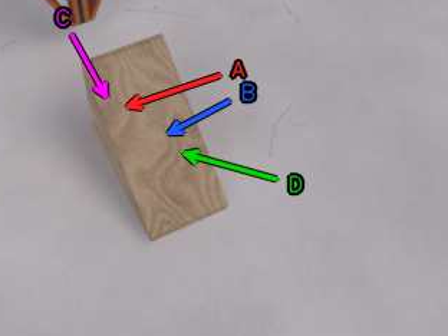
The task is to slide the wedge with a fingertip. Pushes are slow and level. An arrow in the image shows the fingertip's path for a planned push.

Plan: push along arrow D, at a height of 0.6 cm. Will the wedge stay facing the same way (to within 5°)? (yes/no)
no
